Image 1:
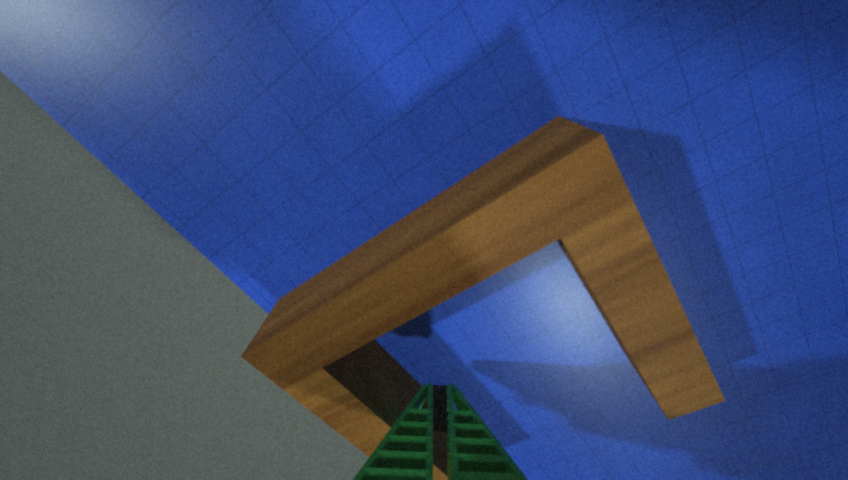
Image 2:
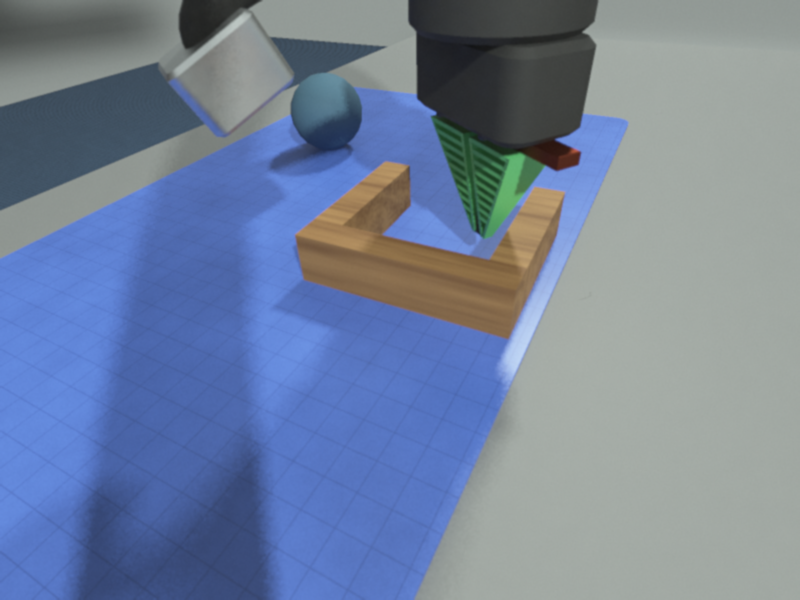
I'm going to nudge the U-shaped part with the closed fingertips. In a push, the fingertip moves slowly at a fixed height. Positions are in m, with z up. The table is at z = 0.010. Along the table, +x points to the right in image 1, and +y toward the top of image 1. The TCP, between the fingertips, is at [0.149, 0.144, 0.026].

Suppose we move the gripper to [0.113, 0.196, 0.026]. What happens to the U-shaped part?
It slides, and turns clockwise by about 20° (seen from above).

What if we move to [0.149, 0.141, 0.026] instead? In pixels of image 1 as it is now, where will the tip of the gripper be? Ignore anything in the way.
[439, 395]

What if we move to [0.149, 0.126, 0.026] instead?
[438, 421]

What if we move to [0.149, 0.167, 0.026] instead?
[440, 340]

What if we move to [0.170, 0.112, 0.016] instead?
[485, 420]
